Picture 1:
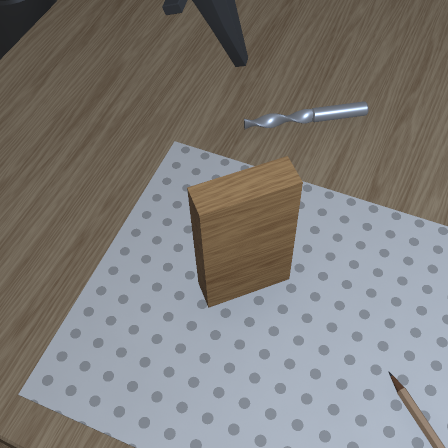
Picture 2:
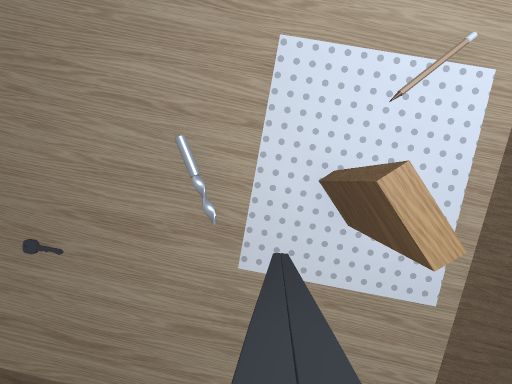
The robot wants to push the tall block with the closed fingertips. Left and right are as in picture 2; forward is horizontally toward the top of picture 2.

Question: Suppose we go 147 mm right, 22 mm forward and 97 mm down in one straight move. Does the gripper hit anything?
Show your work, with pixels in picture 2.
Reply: Path of the gripper's tip: (280, 257) to (418, 200)
Height above the table: 138 mm to 41 mm
After 86 mm, a finger hits the tall block at (415, 241).
Answer: Yes
